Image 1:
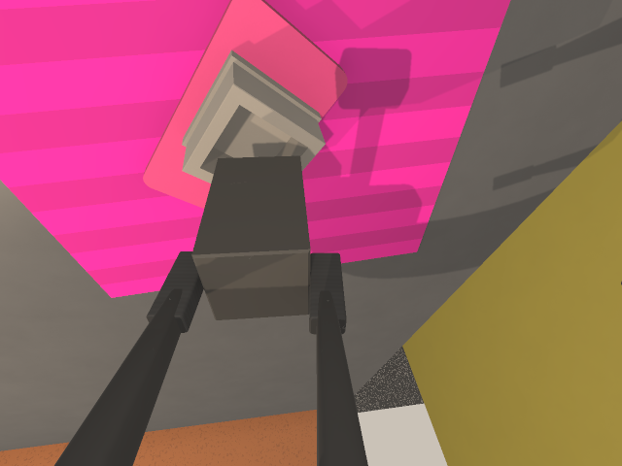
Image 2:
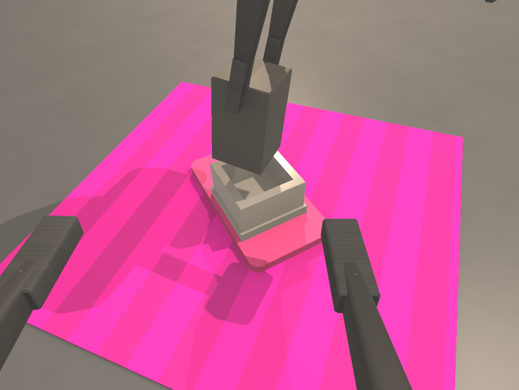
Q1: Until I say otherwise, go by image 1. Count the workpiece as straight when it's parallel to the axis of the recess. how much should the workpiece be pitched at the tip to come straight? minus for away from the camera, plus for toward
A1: +4°
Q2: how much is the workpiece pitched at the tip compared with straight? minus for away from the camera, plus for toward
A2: -4°
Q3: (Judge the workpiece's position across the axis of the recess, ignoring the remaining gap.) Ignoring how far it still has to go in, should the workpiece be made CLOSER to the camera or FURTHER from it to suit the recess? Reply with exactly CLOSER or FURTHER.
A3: CLOSER
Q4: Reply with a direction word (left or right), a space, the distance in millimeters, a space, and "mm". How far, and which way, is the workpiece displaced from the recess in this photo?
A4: right 2.8 mm
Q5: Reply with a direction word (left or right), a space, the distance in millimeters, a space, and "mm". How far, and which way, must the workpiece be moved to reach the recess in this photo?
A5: left 2.8 mm
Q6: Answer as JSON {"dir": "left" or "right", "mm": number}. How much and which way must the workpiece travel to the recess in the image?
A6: {"dir": "left", "mm": 2.8}
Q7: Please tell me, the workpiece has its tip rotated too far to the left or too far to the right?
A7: Too far to the right.
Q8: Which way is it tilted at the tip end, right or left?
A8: right
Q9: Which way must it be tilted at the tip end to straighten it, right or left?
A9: left
